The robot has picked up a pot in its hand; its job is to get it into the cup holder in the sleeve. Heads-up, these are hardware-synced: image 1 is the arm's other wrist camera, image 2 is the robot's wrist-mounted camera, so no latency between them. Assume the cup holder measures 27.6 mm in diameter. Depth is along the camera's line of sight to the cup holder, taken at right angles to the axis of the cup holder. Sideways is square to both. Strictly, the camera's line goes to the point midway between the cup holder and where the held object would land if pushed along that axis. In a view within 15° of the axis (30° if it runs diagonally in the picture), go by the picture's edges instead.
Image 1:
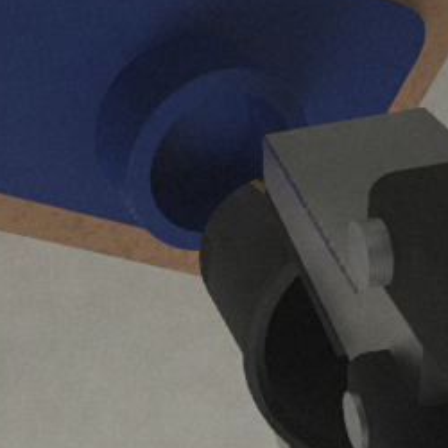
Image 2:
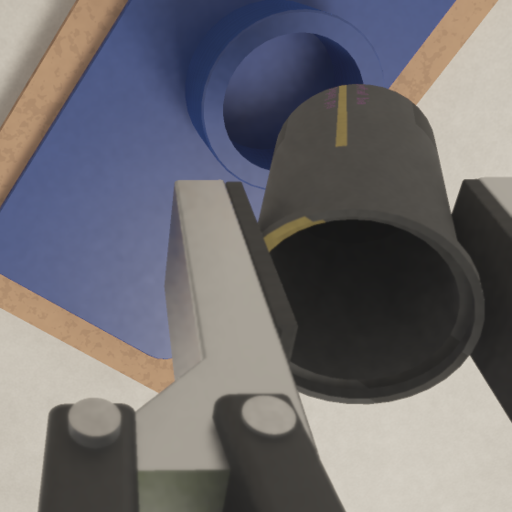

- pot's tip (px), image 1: (278, 253)
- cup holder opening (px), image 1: (221, 165)
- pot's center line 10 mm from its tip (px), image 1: (295, 269)
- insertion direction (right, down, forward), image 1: [-0.23, -0.54, 0.81]
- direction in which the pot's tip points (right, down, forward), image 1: [0.02, -0.31, 0.95]
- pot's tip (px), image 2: (352, 156)
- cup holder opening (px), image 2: (293, 104)
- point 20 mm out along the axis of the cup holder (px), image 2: (325, 129)
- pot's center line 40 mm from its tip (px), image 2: (350, 292)
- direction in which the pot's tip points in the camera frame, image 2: [0.30, -0.54, 0.79]
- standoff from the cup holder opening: 27.8 mm
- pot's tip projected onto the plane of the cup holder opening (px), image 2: (303, 118)
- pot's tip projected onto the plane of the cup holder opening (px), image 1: (208, 180)

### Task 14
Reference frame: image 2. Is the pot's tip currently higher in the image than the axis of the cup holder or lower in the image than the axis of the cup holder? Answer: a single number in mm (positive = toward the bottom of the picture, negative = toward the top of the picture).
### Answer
2.7

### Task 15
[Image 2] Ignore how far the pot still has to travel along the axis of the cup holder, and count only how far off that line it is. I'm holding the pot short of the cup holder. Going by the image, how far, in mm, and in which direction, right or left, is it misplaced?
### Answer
2.3 mm, right

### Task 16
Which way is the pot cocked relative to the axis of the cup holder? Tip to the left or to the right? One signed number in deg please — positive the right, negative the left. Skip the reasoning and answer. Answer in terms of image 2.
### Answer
18

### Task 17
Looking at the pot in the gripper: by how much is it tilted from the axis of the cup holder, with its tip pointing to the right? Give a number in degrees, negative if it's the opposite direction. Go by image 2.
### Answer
18

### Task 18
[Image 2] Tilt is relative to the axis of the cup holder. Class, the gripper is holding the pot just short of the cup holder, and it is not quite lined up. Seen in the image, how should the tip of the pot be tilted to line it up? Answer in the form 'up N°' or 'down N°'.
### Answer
down 11°

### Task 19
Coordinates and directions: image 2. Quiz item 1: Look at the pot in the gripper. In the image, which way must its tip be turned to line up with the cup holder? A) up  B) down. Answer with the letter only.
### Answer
B

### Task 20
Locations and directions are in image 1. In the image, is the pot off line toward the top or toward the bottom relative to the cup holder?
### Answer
Toward the bottom

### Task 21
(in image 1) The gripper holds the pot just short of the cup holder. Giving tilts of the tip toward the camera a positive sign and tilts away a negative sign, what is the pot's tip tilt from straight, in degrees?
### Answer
-21°

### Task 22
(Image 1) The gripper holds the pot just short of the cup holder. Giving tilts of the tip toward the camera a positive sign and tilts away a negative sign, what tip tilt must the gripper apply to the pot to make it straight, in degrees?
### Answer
+21°
